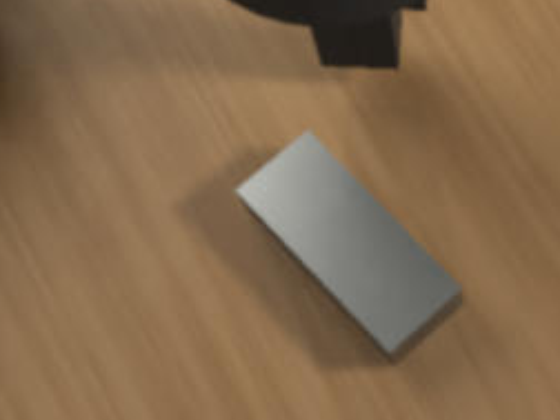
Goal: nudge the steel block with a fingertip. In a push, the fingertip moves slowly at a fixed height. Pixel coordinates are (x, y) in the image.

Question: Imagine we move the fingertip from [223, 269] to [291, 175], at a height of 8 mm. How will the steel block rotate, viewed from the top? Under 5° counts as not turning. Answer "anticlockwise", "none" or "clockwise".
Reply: clockwise

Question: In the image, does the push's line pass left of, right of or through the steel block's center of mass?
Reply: Left of it

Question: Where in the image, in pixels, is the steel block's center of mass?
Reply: [351, 248]

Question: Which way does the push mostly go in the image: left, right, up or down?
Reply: up
